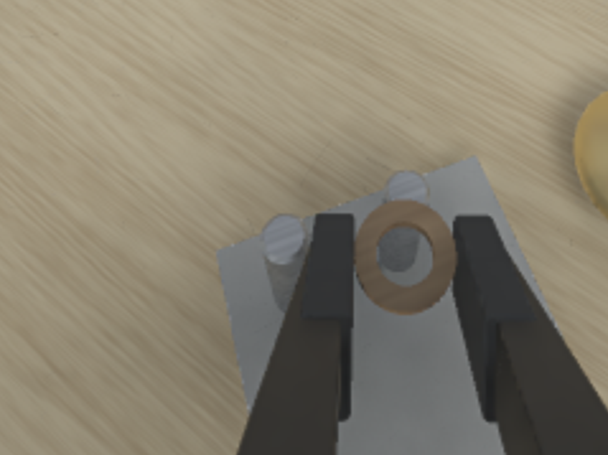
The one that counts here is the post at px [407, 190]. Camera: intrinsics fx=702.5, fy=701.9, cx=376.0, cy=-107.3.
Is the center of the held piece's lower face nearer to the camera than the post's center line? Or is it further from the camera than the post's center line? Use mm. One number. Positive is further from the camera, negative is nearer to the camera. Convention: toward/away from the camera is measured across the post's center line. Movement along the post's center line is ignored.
-16.4

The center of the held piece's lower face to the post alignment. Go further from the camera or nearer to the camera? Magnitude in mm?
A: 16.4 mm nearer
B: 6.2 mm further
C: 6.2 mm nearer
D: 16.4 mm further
D
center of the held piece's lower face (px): (404, 257)
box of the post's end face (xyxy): [388, 172, 426, 209]
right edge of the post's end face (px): (425, 194)
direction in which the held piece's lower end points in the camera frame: [-0.03, 0.65, 0.76]
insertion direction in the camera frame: [-0.03, 0.70, 0.72]
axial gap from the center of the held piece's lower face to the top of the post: 4.5 mm
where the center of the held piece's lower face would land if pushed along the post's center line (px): (402, 263)
